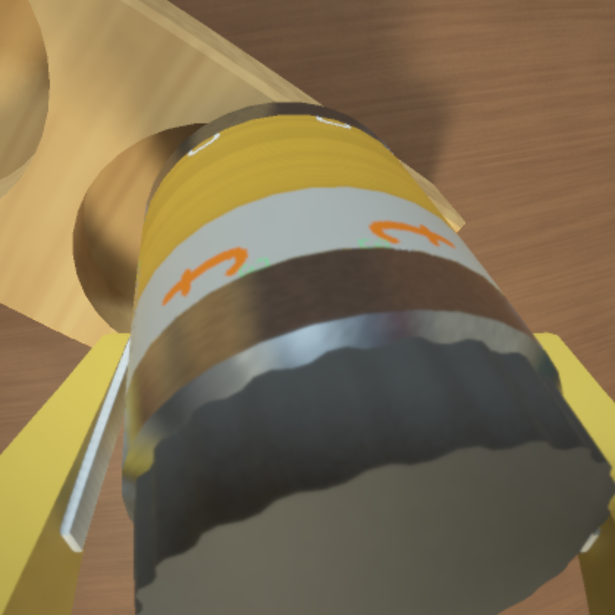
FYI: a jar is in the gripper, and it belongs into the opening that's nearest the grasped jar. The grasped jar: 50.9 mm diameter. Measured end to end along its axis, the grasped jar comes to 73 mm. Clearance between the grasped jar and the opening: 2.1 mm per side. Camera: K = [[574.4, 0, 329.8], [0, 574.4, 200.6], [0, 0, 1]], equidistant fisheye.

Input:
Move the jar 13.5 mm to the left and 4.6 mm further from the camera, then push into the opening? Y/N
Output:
Yes. It's already straight, so go ahead.
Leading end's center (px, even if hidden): (279,226)
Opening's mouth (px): (213,258)
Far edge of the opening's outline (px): (236,360)
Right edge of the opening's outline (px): (351,234)
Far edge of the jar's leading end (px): (292,320)
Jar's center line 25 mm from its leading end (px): (302,307)
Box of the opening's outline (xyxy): [72, 123, 351, 362]
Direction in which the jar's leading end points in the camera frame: [-0.22, -0.46, 0.86]
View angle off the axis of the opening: 32°
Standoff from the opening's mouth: 0.3 mm
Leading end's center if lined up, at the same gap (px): (213,259)
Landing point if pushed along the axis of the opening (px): (278,226)
